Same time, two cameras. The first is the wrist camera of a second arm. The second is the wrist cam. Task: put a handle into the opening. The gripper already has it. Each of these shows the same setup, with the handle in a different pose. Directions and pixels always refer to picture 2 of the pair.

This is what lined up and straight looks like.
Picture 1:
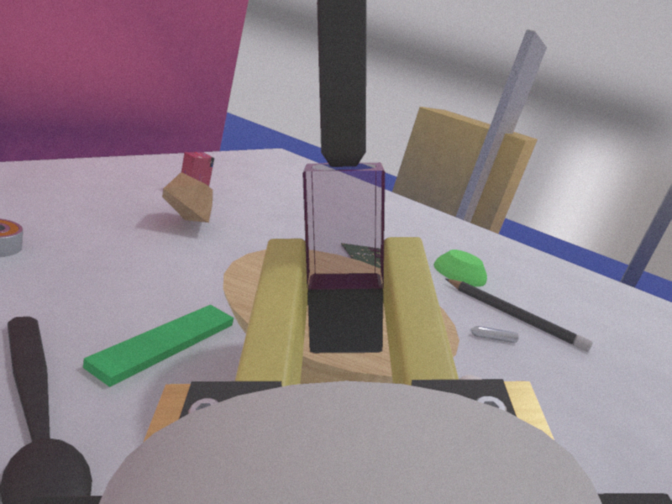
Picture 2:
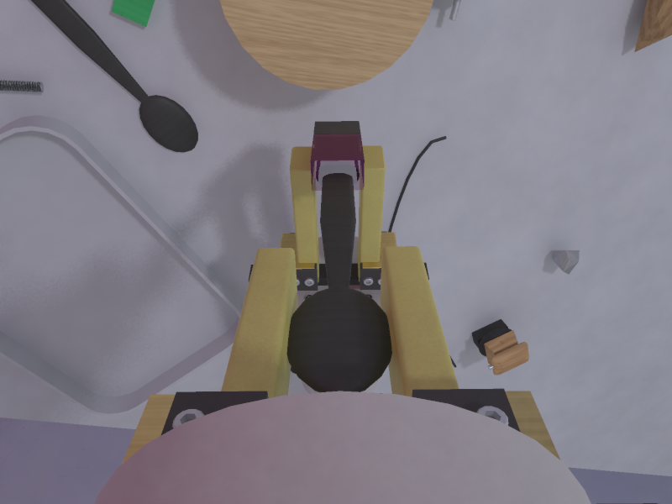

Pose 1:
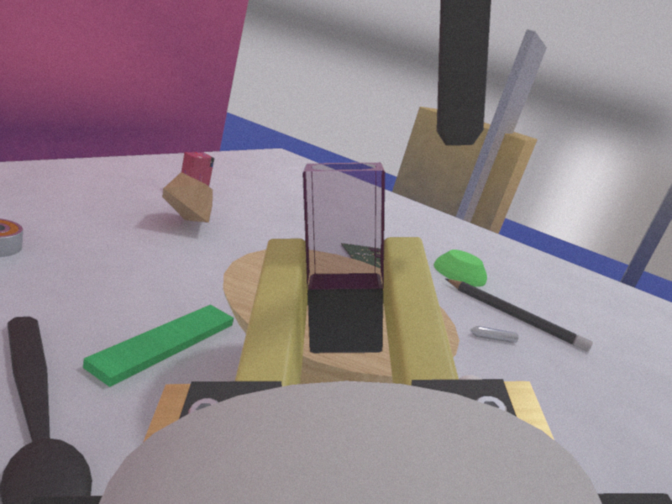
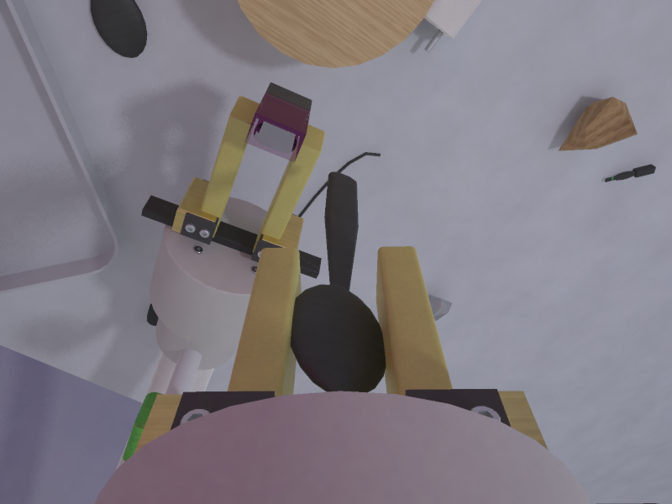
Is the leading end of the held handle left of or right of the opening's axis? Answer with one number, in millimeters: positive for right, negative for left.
31.4
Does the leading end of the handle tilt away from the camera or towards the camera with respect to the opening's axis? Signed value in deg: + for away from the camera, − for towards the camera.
0
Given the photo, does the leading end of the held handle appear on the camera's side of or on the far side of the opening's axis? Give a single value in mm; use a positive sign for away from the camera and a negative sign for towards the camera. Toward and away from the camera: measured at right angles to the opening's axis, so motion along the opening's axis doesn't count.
10.4
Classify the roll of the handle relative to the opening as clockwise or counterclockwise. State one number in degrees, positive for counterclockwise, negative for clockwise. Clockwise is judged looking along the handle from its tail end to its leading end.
1
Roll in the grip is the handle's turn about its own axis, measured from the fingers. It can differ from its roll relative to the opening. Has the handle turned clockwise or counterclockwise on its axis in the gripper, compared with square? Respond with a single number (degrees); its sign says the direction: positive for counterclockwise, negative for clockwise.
-24

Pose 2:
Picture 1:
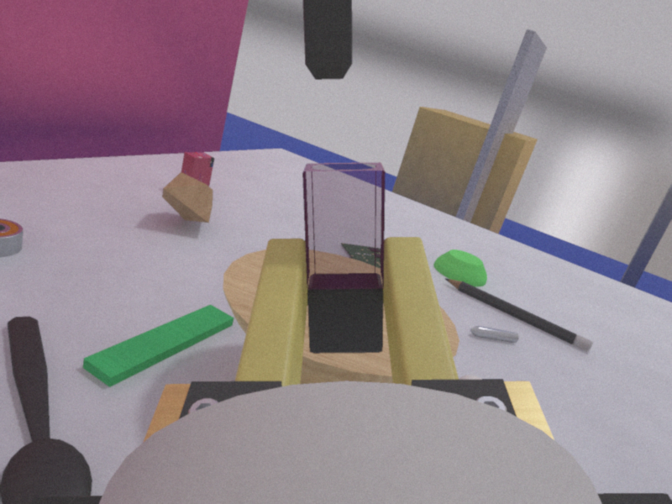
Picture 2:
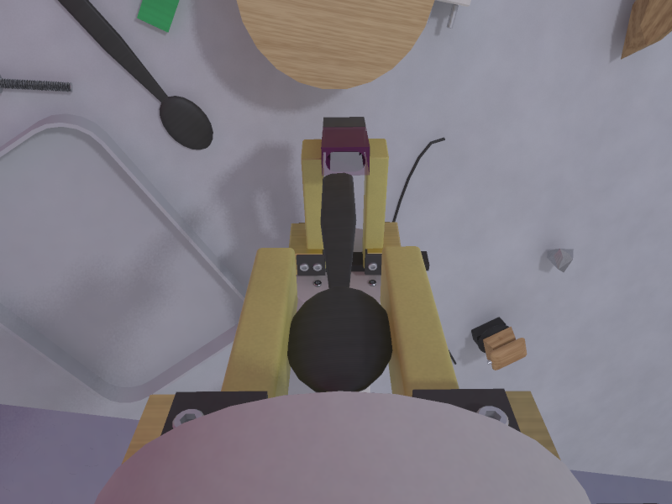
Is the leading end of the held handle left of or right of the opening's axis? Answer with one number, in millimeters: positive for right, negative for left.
-3.8
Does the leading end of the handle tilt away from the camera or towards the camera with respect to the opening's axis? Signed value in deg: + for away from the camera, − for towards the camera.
-2
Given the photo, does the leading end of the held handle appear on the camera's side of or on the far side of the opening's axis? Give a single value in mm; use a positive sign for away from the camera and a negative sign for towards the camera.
-2.0
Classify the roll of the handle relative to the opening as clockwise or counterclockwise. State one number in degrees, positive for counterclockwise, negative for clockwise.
4
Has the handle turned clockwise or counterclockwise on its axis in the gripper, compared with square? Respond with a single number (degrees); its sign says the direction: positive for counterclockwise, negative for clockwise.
4

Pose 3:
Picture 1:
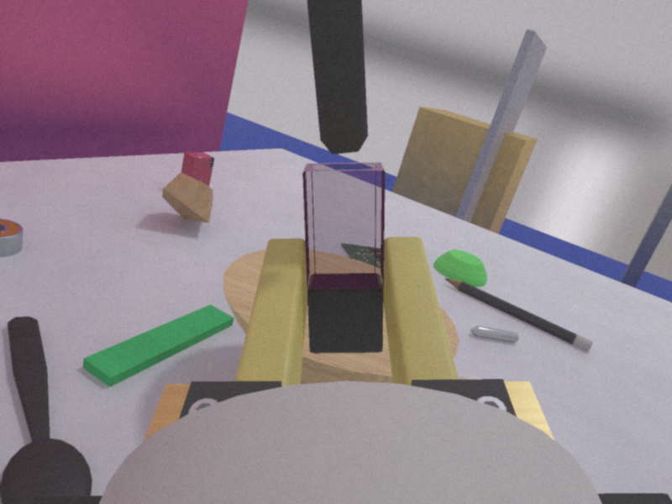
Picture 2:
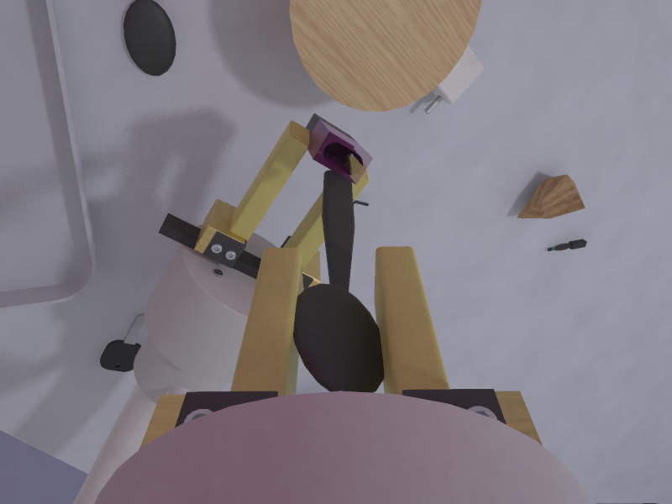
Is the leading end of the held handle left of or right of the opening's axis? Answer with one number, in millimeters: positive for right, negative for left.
-3.3
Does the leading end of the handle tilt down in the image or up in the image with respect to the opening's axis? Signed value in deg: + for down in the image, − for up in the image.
-8
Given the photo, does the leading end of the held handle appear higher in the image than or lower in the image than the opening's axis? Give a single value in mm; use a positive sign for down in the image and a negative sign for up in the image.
6.2
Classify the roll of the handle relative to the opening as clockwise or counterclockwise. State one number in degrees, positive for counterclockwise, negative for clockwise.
4
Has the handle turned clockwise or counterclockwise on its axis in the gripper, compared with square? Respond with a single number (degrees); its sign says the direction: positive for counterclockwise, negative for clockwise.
-29

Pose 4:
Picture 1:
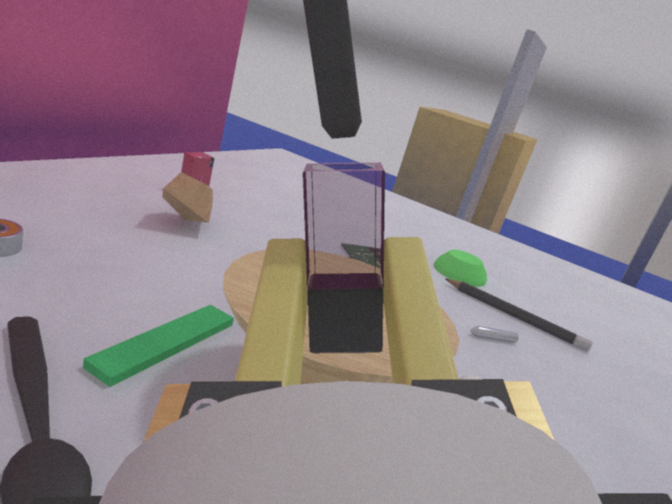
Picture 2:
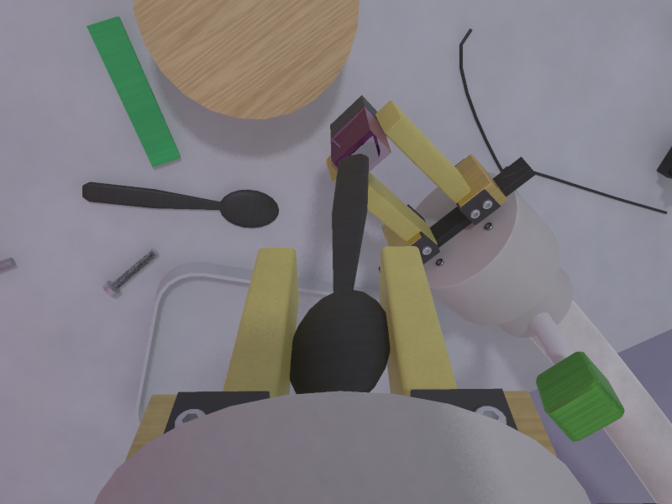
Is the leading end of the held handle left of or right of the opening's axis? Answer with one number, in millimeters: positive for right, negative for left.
-3.1
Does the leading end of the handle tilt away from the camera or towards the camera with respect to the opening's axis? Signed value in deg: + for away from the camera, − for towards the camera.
-5
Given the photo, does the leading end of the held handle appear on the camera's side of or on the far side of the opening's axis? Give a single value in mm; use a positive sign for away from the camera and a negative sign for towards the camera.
-4.5
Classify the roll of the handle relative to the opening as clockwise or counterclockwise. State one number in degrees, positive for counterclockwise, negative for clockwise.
-28
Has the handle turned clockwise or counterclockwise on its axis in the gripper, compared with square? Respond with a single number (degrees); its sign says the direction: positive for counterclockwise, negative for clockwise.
15
